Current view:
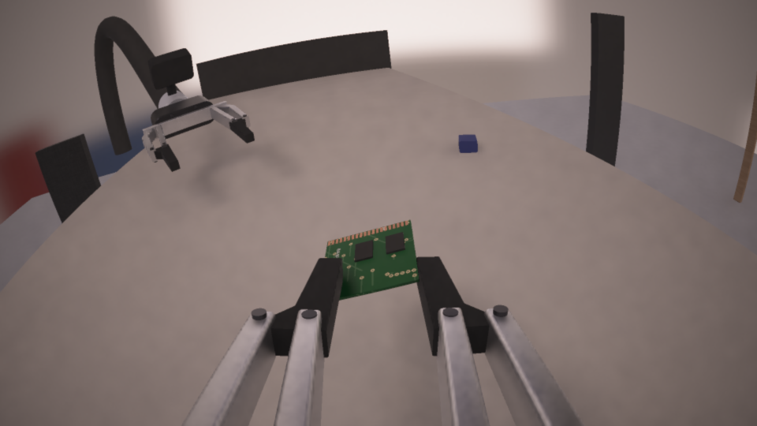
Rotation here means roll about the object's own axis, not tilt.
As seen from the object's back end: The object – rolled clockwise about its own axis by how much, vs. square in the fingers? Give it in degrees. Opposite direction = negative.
-17
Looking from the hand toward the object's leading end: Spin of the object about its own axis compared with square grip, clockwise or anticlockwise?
Anticlockwise
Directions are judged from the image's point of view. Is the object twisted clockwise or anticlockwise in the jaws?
Anticlockwise
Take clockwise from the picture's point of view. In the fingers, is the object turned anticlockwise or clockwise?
Anticlockwise
